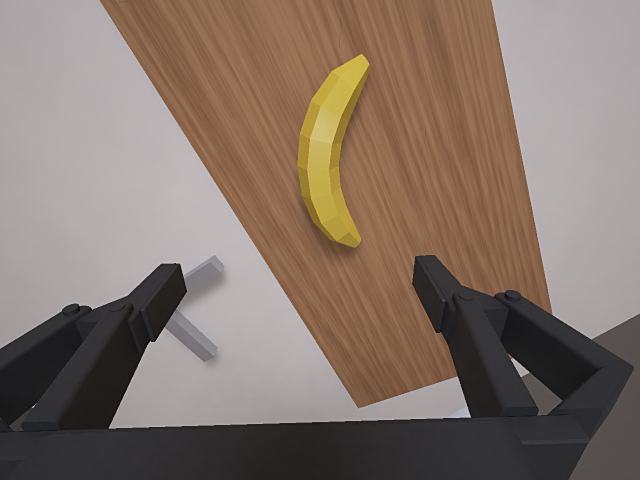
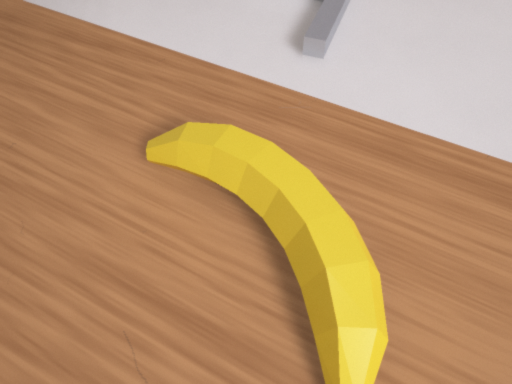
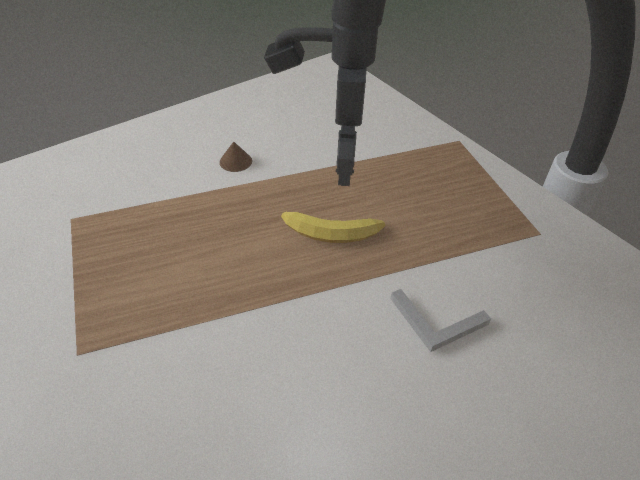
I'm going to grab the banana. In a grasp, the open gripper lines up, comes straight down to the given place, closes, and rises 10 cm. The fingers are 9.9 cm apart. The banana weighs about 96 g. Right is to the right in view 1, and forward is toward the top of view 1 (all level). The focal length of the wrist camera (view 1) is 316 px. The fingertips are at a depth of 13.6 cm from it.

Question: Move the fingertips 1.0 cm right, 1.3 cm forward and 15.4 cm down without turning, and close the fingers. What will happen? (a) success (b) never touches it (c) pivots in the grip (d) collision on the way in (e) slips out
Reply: a

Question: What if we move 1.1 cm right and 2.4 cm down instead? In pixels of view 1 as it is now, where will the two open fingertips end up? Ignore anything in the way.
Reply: (223, 251) and (421, 245)

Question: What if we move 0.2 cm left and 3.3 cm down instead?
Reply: (204, 243) and (392, 237)
